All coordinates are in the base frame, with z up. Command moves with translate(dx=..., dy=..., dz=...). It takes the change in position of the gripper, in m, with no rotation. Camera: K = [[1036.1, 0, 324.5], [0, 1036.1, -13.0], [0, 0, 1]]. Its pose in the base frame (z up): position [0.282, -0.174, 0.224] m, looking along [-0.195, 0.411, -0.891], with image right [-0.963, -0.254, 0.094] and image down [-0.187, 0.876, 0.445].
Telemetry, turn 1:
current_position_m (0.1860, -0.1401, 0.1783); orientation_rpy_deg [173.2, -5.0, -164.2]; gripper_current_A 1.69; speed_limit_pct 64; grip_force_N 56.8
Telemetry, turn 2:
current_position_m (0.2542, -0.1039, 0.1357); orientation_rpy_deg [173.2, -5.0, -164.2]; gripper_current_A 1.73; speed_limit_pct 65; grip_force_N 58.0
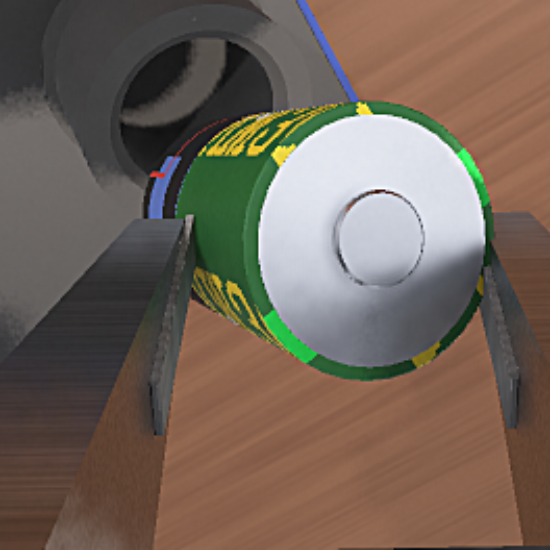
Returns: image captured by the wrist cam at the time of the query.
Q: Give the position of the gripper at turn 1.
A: (0.1860, -0.1401, 0.1783)
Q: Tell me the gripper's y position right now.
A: -0.1039
